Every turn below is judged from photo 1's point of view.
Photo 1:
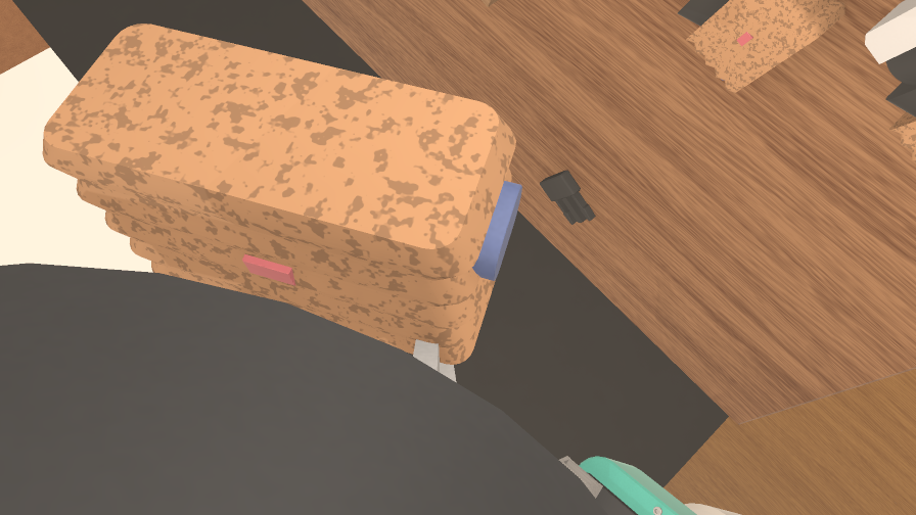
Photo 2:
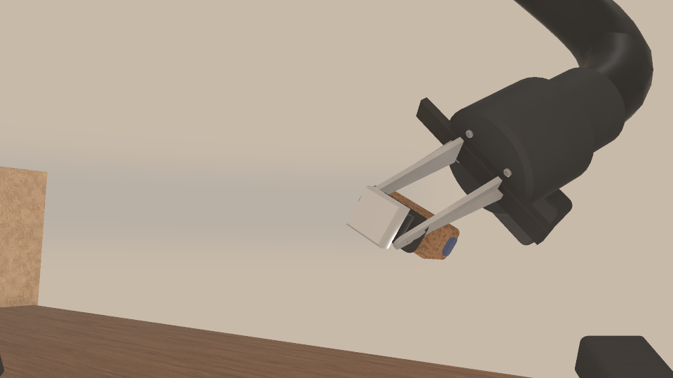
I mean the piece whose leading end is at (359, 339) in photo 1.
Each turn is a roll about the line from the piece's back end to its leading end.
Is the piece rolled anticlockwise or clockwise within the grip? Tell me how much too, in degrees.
18° clockwise
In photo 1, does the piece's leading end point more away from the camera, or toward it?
Away
